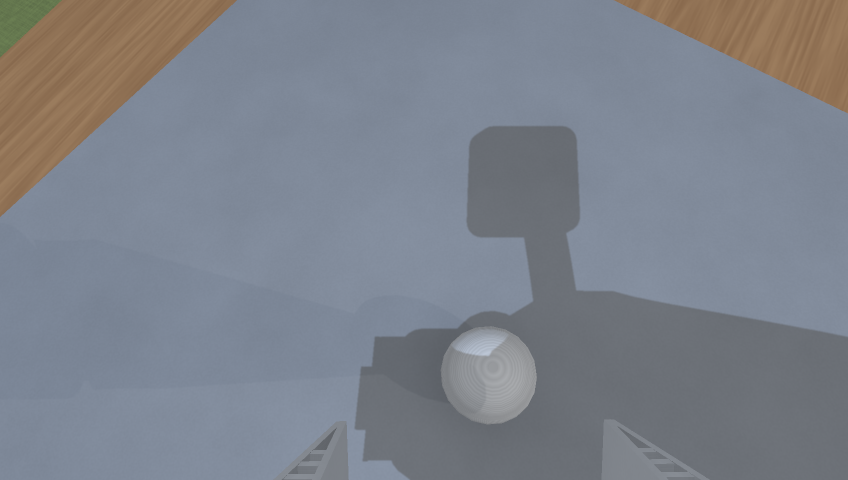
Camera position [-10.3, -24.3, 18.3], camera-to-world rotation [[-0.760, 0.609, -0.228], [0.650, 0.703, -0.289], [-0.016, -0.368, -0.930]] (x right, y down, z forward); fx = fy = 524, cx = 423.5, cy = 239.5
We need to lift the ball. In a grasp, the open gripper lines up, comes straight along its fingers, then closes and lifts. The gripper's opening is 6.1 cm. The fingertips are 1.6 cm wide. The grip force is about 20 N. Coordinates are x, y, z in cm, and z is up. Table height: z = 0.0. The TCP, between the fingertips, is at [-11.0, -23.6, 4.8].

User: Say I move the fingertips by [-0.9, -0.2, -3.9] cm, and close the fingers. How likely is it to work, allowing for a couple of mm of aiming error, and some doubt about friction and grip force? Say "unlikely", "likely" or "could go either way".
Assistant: could go either way

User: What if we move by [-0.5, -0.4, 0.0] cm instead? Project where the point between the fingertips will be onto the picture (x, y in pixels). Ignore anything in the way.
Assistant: [479, 423]

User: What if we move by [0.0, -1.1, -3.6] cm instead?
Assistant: [442, 421]

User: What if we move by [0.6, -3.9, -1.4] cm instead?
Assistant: [360, 352]
